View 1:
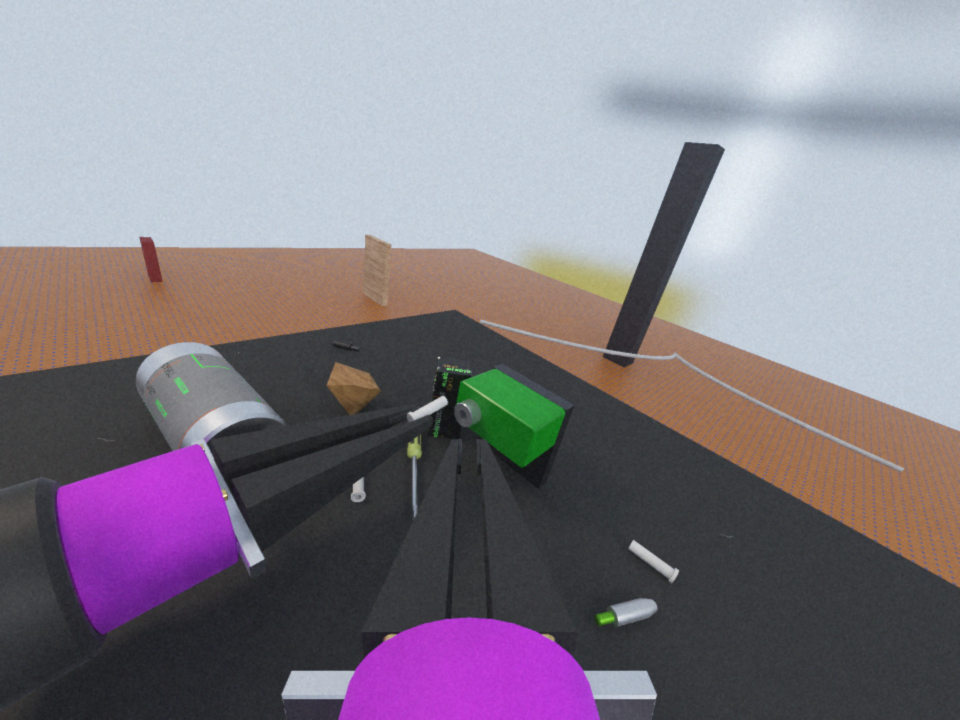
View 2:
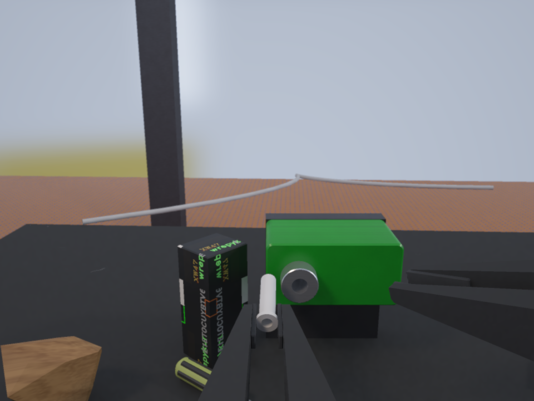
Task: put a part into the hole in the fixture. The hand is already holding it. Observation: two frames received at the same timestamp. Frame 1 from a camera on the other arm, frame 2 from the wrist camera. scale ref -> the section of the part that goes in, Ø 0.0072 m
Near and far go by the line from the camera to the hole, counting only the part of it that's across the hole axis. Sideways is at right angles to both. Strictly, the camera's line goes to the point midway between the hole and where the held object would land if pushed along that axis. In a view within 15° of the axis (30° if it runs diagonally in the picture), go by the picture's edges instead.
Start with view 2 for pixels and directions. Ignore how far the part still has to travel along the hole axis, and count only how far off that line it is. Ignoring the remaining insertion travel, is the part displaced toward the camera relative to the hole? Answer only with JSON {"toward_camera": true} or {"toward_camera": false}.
{"toward_camera": true}

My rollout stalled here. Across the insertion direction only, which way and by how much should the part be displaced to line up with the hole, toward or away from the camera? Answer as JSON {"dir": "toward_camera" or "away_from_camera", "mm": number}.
{"dir": "away_from_camera", "mm": 7}

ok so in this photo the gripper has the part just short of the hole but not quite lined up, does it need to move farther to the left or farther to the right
farther to the right

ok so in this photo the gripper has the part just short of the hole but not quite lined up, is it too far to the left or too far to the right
too far to the left

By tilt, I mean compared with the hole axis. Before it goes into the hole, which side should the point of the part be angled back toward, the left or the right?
It should be angled back toward the left.

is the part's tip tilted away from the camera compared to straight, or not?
no

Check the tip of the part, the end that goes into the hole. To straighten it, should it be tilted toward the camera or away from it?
Away from it

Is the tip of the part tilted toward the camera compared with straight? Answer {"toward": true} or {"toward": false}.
{"toward": true}
